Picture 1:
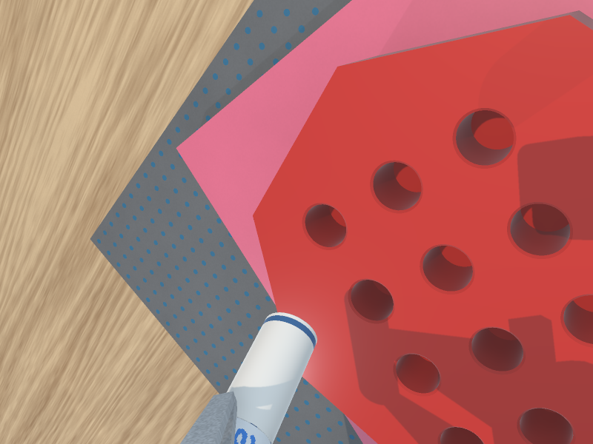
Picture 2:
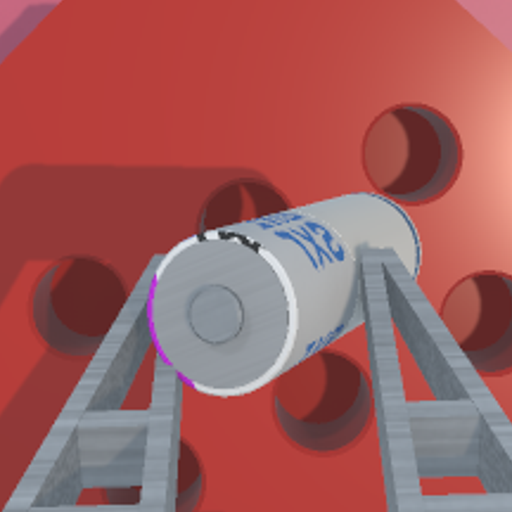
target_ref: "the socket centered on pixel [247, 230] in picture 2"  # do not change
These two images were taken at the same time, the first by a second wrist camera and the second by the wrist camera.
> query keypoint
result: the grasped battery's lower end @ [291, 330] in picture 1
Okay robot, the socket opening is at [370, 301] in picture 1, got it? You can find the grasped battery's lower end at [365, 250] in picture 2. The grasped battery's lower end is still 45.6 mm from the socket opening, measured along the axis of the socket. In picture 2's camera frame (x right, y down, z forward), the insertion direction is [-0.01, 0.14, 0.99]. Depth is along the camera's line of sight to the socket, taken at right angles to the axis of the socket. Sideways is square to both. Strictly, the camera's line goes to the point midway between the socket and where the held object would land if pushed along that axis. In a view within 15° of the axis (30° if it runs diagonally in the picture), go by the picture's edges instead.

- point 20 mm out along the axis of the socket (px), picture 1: [346, 331]
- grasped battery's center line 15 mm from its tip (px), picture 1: [267, 378]
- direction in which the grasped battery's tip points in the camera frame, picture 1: [0.36, -0.64, 0.68]
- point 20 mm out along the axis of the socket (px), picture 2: [247, 241]
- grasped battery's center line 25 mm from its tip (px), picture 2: [304, 276]
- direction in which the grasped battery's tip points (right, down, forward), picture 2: [0.33, 0.11, 0.94]
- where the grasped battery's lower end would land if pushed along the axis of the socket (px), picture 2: [340, 221]
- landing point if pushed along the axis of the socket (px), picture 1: [360, 260]
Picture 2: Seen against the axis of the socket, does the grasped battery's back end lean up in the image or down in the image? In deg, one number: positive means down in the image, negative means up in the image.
+1
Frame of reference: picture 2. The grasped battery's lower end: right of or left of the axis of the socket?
right
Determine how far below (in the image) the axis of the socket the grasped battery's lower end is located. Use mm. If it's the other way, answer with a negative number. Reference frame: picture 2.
-1.3
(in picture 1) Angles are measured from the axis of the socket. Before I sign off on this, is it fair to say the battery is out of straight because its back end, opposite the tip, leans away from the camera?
Yes
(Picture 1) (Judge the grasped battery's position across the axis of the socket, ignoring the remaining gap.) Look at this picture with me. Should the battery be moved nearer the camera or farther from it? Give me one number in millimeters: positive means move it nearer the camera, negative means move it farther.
-9.4 mm
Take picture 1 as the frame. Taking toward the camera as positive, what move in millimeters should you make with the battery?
-9.4 mm
